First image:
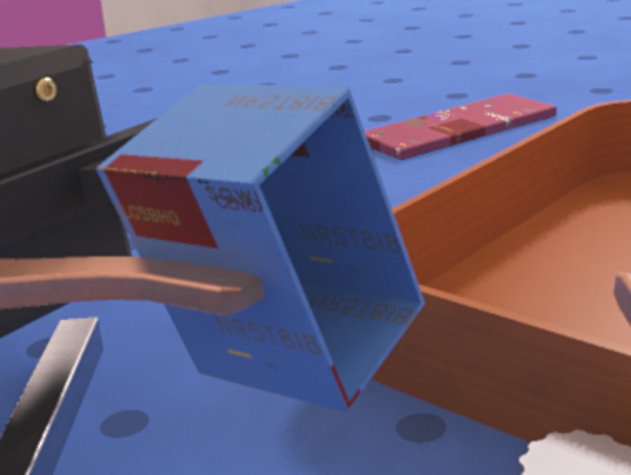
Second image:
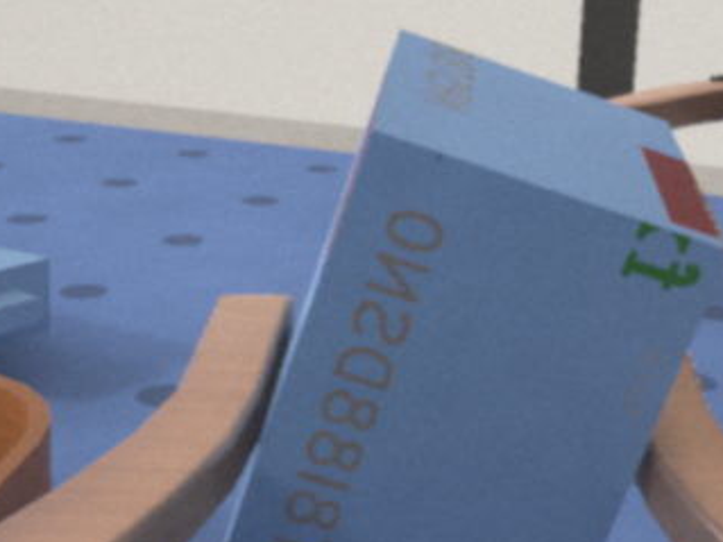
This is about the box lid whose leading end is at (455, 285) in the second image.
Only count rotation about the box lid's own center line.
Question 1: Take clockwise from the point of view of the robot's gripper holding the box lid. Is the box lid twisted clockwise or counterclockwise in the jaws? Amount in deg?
16.5° clockwise
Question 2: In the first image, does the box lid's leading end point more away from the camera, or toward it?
toward
